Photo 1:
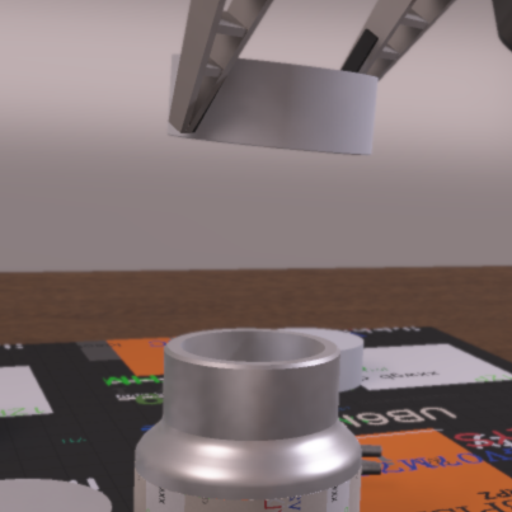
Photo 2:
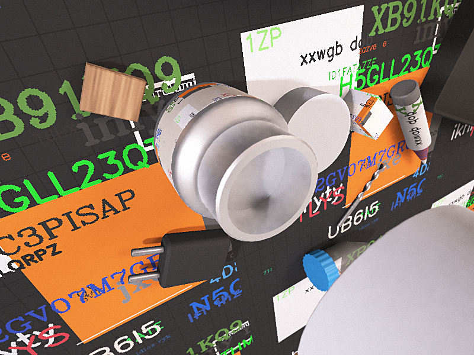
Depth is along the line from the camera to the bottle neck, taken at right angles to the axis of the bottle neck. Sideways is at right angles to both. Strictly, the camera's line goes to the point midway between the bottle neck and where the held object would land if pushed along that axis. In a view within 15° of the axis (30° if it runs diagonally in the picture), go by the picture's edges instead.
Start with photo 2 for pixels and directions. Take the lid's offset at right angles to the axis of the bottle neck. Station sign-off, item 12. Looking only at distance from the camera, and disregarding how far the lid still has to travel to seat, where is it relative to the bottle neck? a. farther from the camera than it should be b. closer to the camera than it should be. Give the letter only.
b
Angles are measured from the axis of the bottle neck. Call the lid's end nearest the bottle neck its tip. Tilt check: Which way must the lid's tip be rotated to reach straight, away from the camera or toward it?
The tip must be rotated 2° toward the camera.
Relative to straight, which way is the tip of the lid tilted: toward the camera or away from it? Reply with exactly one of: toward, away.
away
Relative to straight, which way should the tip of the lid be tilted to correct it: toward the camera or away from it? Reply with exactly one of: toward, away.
toward
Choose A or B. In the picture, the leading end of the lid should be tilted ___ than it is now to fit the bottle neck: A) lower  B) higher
A
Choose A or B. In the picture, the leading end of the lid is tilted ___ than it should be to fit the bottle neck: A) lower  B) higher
B
